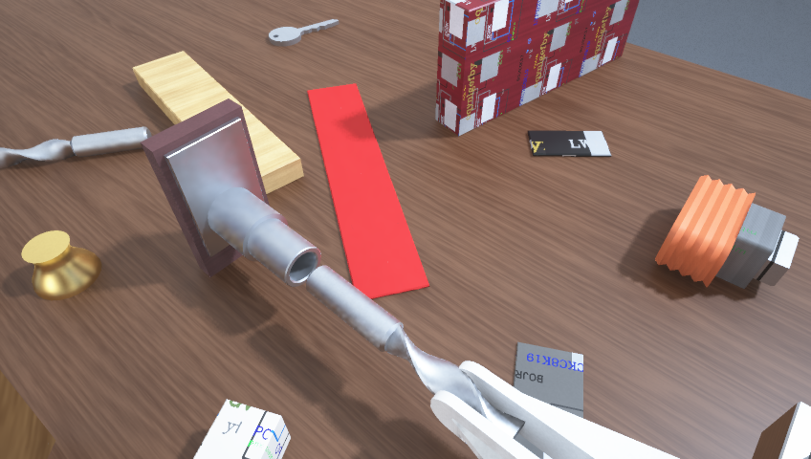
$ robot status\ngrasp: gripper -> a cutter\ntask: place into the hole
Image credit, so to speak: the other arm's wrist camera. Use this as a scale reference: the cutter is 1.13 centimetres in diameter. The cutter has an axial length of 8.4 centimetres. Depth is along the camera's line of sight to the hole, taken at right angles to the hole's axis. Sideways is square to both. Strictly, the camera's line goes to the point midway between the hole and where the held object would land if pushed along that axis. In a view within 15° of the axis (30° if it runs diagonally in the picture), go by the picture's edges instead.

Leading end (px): (316, 277)
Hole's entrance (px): (304, 267)
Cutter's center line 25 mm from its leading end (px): (365, 316)
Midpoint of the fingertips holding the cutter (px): (446, 384)
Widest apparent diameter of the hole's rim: 34 px
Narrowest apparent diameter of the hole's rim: 19 px
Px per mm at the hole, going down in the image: 2.8
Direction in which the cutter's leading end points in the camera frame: [-0.74, -0.48, 0.46]

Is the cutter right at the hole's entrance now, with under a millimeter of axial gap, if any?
No
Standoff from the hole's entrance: 6.7 mm
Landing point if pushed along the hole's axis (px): (303, 267)
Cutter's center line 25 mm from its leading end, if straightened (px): (366, 316)

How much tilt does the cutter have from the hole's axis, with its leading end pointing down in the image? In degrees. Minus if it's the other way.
0

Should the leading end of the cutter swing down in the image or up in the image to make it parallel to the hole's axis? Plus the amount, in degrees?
0°
